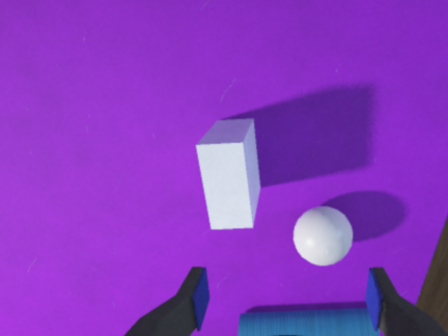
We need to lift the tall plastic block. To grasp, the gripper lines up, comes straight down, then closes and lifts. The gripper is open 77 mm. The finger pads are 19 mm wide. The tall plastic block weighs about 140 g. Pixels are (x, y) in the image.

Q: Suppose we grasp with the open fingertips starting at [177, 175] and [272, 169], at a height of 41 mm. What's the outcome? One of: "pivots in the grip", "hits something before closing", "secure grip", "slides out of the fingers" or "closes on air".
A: secure grip
